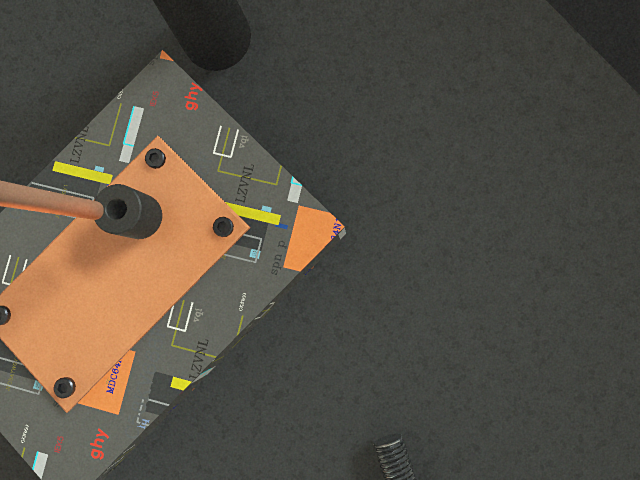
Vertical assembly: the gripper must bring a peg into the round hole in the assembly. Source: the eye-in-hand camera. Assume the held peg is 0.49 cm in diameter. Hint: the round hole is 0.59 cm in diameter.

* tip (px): [94, 210]
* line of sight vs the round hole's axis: 27 degrees
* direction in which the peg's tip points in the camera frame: [0.09, 0.04, 1.00]
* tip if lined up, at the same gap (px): [103, 204]

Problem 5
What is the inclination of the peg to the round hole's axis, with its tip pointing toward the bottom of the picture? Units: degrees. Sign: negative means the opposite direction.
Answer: -3
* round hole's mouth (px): [116, 208]
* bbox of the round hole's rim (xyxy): [105, 198, 126, 219]
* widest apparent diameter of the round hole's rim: 21 px
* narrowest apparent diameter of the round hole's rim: 20 px
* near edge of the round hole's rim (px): [125, 211]

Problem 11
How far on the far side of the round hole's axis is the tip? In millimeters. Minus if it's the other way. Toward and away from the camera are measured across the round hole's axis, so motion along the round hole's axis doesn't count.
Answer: 2

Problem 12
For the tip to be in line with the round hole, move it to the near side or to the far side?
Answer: near side
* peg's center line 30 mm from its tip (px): [19, 197]
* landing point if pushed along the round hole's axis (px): [107, 214]
